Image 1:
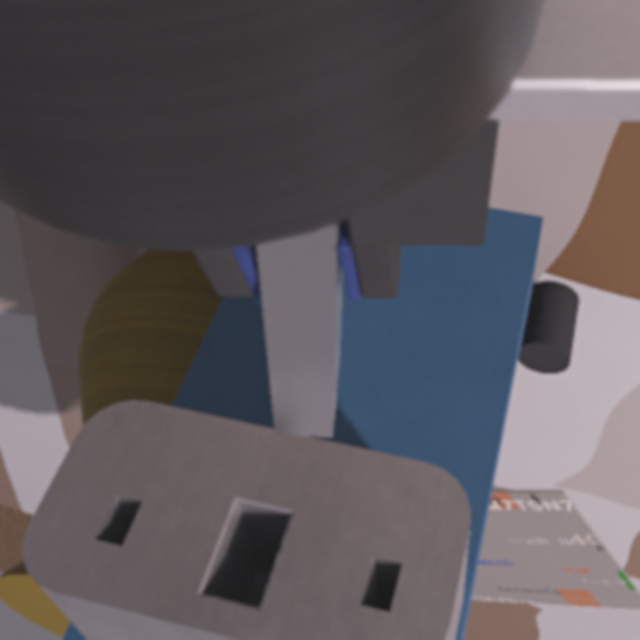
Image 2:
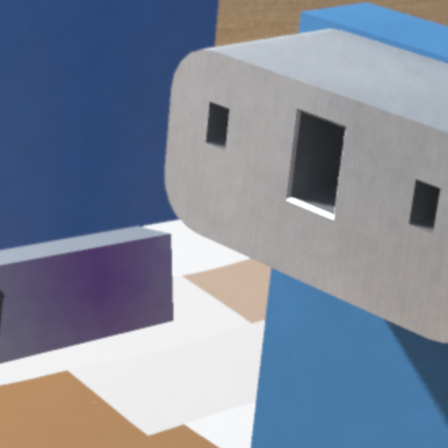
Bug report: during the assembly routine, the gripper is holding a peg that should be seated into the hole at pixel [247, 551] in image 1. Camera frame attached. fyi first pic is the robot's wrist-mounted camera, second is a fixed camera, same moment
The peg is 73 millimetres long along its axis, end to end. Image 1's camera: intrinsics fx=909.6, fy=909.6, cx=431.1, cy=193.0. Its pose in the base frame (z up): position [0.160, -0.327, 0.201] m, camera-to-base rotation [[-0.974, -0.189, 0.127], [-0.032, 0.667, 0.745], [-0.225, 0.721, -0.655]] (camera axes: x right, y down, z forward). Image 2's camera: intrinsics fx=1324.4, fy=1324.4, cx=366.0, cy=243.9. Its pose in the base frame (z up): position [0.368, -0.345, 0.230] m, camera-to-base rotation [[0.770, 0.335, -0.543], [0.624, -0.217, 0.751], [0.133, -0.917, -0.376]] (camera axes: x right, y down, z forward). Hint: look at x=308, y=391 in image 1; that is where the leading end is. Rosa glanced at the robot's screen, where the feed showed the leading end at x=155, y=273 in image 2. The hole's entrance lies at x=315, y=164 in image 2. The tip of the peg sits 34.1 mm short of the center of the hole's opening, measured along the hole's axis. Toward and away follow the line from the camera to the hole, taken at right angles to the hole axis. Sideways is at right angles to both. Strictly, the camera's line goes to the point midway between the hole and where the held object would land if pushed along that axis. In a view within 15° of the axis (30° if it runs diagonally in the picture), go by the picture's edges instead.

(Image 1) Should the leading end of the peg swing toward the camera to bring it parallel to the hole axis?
Yes
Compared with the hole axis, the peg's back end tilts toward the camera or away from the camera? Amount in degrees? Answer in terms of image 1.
5° toward
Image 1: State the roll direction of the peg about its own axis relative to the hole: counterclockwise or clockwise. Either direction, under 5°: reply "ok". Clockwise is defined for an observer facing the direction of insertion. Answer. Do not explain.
Counterclockwise
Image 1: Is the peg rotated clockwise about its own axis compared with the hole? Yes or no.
No
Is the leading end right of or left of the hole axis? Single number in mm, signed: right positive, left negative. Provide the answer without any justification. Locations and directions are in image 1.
18.9
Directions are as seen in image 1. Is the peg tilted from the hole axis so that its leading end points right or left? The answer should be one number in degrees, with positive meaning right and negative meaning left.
-3
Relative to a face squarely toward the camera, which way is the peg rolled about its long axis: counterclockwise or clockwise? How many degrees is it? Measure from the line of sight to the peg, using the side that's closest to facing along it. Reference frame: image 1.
7° clockwise
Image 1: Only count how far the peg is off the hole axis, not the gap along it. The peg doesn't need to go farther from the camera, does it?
No, it doesn't.
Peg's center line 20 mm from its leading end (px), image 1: x=307, y=338
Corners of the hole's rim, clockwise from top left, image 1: x=237, y=500, x=291, y=512, x=259, y=606, x=201, y=592
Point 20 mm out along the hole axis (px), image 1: x=232, y=510
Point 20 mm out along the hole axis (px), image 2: x=250, y=182
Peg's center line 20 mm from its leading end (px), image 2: x=71, y=291
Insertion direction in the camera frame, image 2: [0.60, -0.23, 0.76]
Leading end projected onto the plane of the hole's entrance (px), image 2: x=270, y=235
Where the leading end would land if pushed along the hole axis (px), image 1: x=323, y=472
